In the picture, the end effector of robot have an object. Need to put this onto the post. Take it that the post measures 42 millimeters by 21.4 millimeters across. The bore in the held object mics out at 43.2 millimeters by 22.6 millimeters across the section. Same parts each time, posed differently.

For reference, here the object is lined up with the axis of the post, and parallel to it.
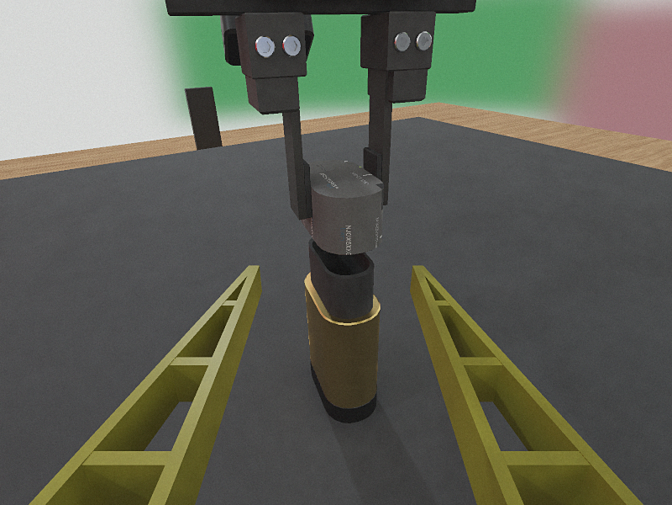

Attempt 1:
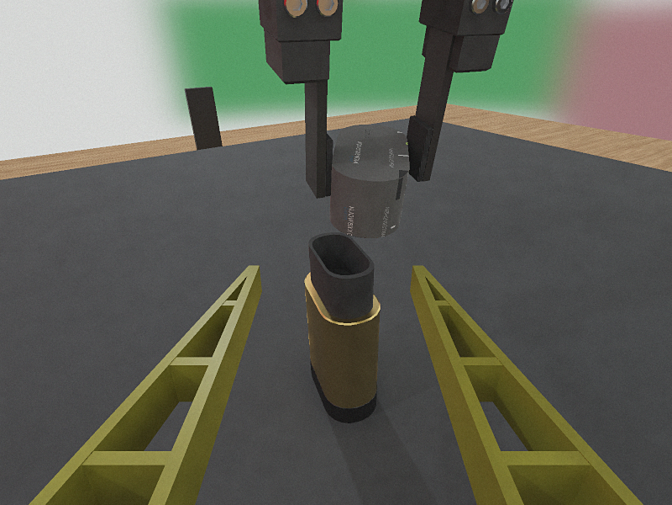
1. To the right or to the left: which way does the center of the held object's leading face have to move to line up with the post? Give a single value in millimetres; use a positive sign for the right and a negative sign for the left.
-11.2
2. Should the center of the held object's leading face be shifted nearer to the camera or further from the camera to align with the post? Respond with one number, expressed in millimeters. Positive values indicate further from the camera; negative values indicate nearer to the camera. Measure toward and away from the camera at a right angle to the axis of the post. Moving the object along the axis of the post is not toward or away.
3.2
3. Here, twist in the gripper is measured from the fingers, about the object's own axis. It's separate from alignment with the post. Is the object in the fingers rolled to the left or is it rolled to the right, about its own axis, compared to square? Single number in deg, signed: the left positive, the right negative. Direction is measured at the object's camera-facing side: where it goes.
26
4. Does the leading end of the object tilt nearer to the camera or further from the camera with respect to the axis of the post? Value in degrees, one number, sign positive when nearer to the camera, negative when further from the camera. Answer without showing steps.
-10
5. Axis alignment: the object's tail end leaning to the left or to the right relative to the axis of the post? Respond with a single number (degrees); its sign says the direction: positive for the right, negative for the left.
4
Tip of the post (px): [339, 253]
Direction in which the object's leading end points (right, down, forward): [-0.04, 0.77, 0.64]

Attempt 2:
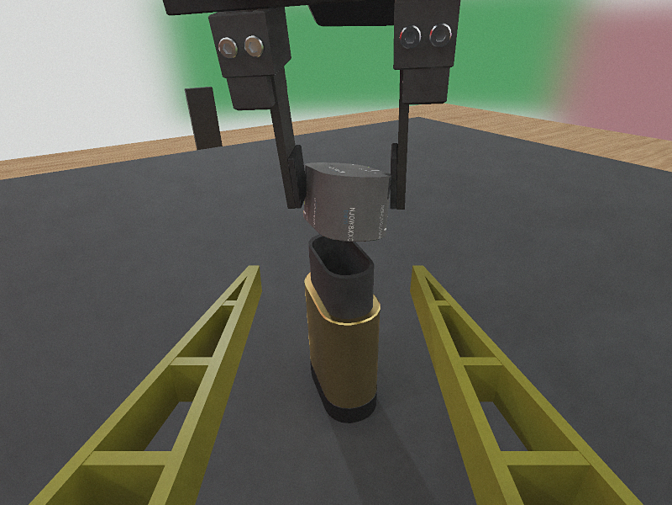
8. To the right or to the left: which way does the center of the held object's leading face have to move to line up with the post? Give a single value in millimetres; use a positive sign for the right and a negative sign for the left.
-1.4
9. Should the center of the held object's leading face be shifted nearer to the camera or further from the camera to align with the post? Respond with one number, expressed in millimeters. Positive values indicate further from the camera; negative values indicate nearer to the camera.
4.0
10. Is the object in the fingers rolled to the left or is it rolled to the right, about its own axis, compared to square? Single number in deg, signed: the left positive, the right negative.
-27
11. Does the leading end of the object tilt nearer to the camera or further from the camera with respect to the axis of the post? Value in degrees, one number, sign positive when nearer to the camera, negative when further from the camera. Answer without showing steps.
11
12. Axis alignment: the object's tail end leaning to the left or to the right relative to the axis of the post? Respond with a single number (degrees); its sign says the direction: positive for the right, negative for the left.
4
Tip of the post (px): [339, 253]
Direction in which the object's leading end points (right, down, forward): [-0.05, 0.95, 0.32]

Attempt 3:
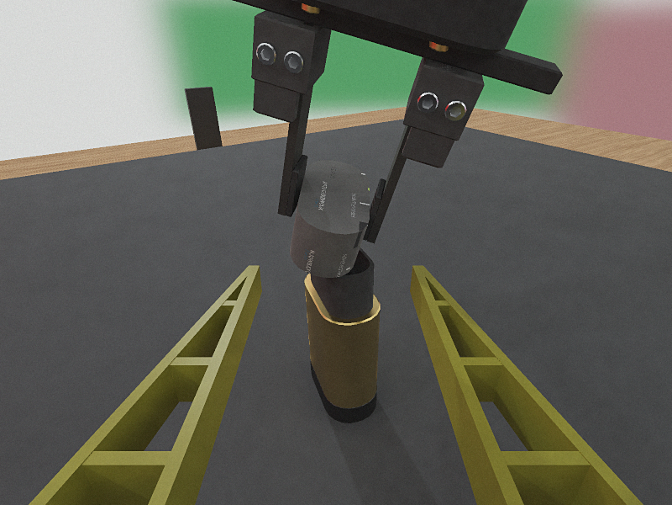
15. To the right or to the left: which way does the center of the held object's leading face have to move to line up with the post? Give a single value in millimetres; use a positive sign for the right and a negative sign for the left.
6.1
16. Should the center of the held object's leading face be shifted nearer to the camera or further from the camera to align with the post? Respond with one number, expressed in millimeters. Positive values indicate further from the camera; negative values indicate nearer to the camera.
2.3
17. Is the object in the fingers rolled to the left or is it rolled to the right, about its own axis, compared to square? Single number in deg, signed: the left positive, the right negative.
-9
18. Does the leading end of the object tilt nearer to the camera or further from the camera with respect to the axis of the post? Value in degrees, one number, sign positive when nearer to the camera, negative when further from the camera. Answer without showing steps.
-15
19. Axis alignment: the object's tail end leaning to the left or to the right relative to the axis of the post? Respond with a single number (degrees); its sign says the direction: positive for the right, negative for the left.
13
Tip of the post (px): [339, 253]
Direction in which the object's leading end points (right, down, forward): [-0.20, 0.70, 0.68]

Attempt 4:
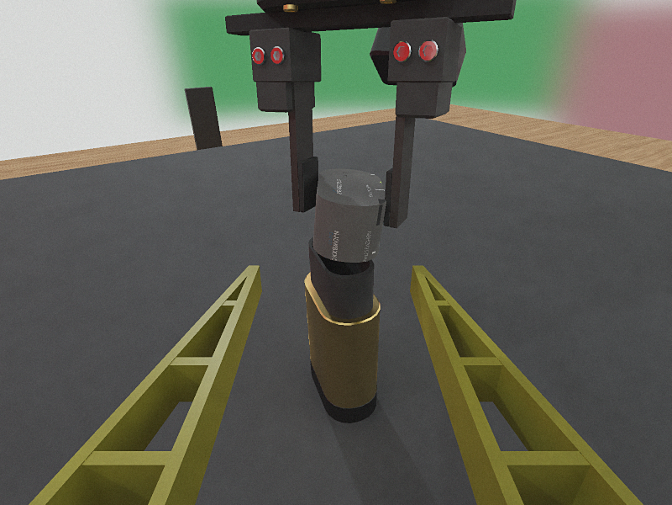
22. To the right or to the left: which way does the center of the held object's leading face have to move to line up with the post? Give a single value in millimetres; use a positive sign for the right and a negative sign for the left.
-2.6
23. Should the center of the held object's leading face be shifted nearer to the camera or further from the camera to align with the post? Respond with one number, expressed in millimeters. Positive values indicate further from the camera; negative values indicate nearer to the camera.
0.4
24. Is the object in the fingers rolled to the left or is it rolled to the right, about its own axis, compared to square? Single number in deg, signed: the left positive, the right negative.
-27
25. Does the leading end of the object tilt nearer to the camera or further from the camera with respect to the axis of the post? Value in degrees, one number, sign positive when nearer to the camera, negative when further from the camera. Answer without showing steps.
2
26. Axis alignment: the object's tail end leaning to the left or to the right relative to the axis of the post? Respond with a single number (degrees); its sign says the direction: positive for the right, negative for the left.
7
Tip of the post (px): [339, 253]
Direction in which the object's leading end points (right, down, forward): [-0.09, 0.88, 0.46]

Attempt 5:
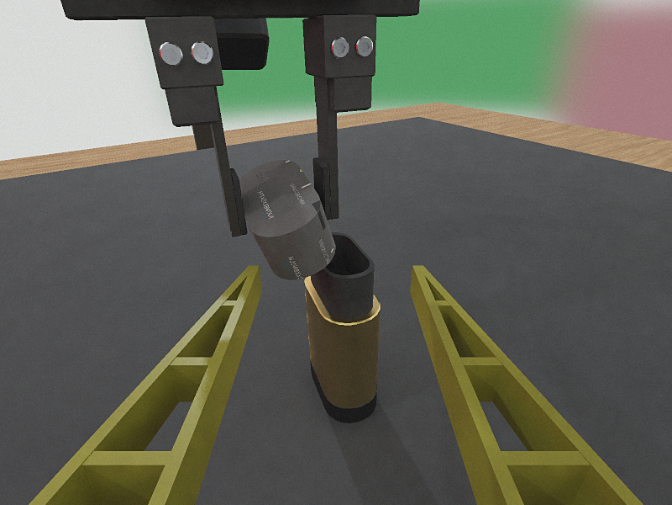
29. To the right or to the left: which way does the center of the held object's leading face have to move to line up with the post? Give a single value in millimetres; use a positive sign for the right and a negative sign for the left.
19.0
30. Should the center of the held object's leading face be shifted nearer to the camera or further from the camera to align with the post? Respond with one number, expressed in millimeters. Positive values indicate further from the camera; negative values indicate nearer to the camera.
6.4
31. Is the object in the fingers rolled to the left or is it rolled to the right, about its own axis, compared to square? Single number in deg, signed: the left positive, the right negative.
-2
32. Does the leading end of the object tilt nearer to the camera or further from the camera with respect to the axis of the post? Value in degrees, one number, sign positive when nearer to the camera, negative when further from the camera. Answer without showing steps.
-16
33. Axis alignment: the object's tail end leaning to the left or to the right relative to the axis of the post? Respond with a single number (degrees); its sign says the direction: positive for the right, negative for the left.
-13
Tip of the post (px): [339, 253]
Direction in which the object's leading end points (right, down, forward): [0.23, 0.67, 0.70]
